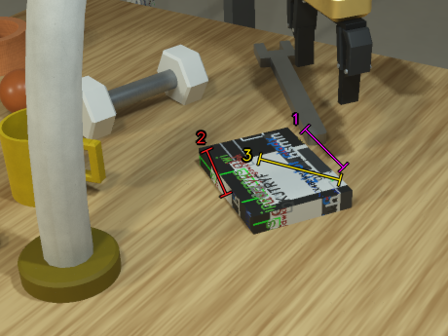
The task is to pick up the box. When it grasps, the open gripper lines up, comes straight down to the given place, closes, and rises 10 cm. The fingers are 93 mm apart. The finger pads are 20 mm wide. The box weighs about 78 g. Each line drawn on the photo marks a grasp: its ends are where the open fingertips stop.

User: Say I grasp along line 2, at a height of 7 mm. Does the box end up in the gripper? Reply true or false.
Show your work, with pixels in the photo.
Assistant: Open fingertips: (206, 150) and (226, 194)
Way in: a finger hits the box at (236, 185).
Answer: false
